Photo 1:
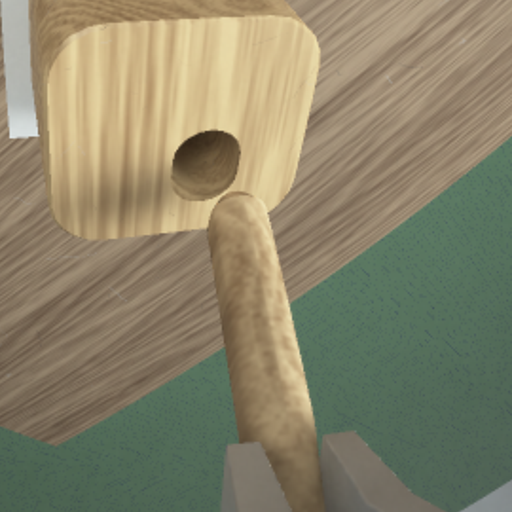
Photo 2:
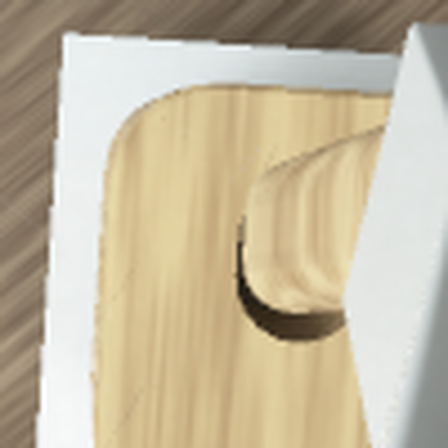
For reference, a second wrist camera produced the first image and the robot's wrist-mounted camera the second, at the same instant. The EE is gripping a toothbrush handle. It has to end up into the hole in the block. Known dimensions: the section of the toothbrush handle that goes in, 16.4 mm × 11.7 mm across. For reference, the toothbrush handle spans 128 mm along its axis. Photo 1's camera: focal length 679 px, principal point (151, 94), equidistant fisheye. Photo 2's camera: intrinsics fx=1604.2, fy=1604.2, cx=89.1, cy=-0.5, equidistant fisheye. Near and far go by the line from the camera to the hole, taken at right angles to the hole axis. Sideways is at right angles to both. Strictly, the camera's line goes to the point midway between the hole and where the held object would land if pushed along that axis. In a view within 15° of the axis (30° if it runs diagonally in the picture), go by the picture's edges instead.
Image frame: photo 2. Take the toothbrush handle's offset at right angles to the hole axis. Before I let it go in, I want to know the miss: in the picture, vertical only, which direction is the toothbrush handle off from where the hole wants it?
Up
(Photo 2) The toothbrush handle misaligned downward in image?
No
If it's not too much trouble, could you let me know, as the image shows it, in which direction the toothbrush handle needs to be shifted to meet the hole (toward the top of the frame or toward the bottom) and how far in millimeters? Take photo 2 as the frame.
Toward the bottom of the frame, 3.0 mm
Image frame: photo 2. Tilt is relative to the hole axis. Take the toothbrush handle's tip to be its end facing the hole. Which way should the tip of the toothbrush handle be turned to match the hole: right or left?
Right
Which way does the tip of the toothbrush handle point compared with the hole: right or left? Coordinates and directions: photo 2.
Left
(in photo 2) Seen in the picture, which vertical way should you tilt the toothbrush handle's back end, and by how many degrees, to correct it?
Down, 7°
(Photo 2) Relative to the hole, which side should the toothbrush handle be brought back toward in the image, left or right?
Right
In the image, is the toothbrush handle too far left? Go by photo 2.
Yes
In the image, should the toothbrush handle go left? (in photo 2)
No
